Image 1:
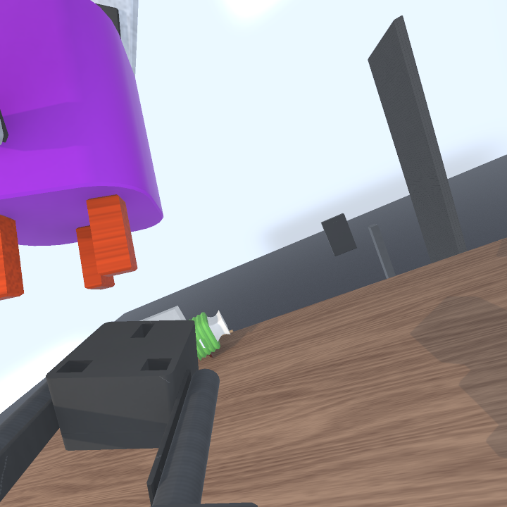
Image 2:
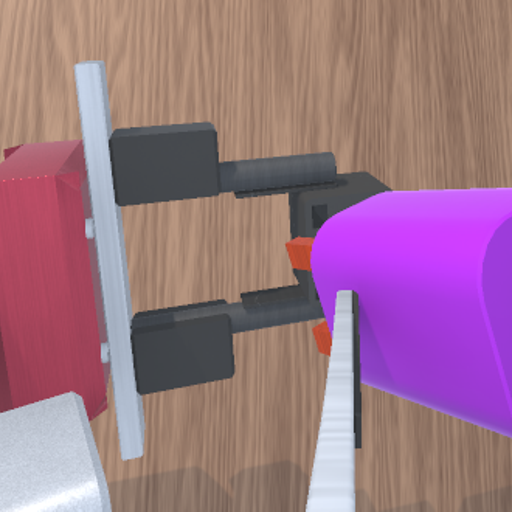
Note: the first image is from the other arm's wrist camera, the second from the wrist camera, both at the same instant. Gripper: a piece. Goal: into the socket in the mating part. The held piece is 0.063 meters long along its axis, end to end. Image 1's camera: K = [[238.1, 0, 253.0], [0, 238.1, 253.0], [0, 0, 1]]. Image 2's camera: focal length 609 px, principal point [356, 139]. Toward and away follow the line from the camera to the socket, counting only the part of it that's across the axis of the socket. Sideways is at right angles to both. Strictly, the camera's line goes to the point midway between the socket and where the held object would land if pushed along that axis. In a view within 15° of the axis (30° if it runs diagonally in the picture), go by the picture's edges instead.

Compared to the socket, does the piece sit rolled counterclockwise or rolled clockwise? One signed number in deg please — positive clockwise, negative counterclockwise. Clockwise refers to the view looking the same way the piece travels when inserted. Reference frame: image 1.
-11
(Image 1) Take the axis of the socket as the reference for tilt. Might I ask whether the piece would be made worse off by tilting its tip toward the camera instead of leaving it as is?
Yes
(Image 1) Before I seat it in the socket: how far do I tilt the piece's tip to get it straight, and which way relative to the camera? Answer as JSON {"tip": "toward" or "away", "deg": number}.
{"tip": "away", "deg": 25}
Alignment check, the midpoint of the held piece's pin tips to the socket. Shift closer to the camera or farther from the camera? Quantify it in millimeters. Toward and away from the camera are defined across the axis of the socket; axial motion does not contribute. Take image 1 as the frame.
farther, 8.2 mm
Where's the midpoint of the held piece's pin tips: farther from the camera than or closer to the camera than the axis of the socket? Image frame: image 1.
closer
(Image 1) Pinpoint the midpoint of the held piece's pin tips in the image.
[86, 287]
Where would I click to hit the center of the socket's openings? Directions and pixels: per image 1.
[132, 343]
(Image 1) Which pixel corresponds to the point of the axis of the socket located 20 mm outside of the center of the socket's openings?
[123, 283]
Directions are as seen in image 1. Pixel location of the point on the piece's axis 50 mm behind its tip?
[57, 103]
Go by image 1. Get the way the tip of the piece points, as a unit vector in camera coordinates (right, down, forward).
[0.24, 0.96, -0.13]
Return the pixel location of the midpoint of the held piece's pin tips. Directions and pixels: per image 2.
[337, 277]
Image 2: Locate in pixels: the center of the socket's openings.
[352, 248]
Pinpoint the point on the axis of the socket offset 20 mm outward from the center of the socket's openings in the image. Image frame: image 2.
[375, 274]
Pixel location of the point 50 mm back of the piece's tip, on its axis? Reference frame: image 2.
[494, 302]
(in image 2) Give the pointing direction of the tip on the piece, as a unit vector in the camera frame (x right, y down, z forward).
[-0.61, 0.09, 0.79]
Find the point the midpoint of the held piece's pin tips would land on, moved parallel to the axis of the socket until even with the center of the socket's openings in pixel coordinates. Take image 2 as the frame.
[315, 245]
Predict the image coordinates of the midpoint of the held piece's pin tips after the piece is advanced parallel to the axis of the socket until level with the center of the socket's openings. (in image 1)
[102, 370]
